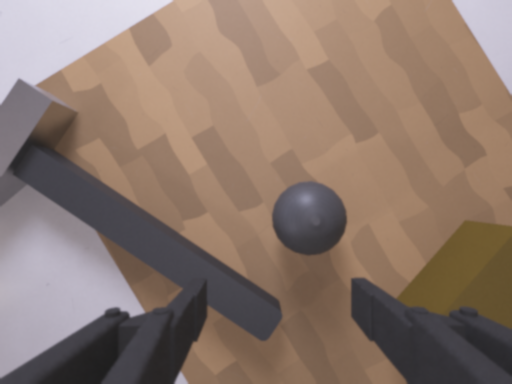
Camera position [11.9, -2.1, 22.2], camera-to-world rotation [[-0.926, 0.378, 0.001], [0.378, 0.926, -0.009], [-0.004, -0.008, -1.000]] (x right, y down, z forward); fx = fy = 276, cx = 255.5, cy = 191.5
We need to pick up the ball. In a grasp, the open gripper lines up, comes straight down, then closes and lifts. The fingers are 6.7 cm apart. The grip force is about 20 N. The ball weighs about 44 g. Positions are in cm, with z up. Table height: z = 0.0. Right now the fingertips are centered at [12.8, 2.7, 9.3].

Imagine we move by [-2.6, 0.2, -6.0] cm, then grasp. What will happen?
It slips out of the fingers as they lift.

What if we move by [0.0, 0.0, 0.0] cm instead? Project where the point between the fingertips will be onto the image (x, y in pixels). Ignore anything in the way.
[278, 297]

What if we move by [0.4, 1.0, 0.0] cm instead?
[278, 319]

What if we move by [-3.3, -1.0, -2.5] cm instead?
[322, 241]

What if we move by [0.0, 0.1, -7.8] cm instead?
[271, 259]
